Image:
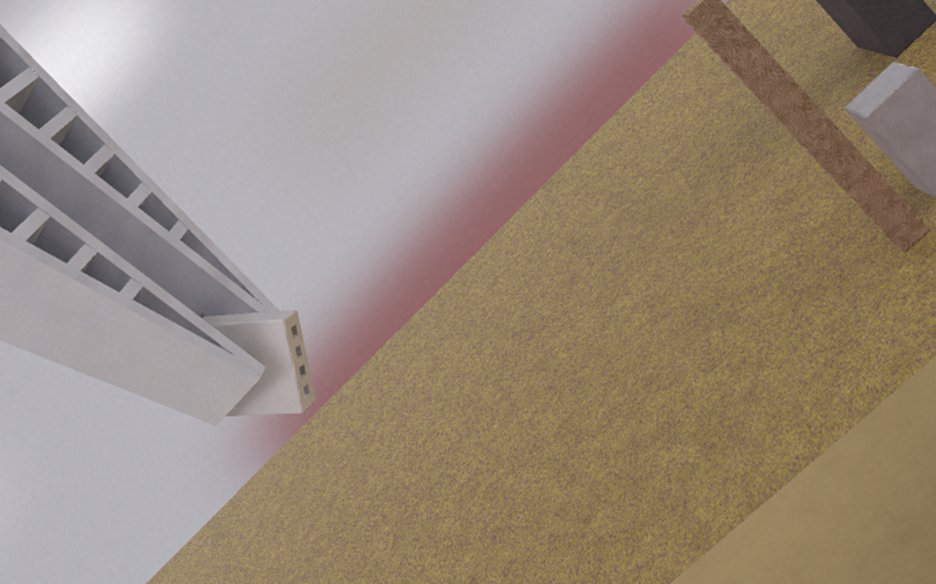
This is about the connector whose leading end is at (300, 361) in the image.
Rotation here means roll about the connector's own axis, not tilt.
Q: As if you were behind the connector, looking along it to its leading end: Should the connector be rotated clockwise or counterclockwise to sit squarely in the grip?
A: Clockwise
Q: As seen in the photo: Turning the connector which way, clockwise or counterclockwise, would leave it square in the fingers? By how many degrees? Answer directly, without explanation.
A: Counterclockwise, 18°
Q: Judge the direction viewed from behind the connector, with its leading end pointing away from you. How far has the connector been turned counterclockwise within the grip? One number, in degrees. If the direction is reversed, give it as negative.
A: 18
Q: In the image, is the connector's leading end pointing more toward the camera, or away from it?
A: Toward
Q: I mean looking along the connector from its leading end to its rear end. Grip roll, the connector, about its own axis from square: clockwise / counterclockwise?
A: Clockwise
